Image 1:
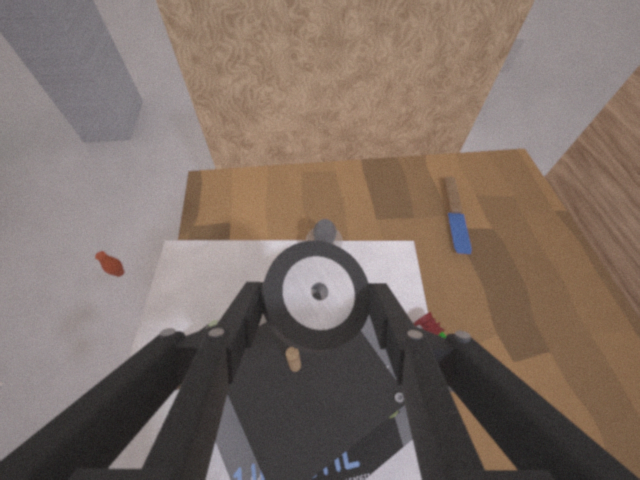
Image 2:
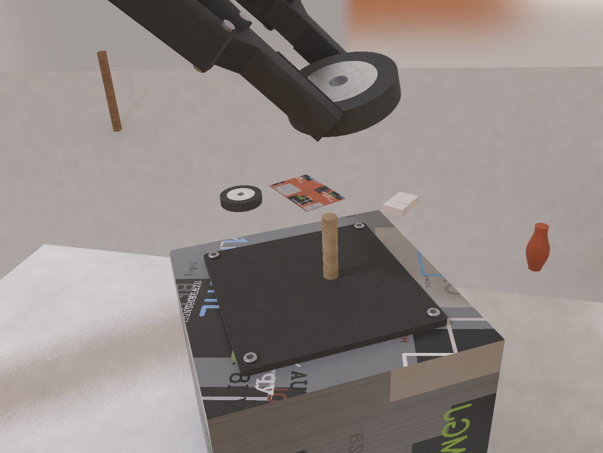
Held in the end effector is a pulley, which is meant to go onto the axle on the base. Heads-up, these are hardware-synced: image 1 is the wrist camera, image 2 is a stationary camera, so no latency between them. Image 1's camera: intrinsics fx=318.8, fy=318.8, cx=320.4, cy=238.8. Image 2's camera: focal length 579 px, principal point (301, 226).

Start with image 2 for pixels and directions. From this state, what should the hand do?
Swing the pulley's back end 11.3° right and 13.0° to the far side, pivoting on its lower end. Move the pulley 8 mm left and 15 mm to the far side. Then push it straight on.

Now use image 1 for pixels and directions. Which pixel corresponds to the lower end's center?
(313, 297)

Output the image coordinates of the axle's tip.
(292, 353)

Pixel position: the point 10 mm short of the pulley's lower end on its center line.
(318, 292)

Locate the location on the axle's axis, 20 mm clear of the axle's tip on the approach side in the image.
(290, 344)

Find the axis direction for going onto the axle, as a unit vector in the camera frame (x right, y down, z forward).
[-0.02, 0.54, 0.84]

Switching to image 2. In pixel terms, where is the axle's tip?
(329, 216)

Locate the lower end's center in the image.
(344, 104)

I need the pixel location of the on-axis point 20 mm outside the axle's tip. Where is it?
(328, 179)

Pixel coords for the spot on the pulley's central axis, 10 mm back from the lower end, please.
(339, 83)

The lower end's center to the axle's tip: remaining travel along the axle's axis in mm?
62 mm

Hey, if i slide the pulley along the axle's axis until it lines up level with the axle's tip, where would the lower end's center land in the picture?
(345, 230)

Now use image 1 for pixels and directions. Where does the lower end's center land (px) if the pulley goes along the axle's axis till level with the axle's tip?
(313, 335)
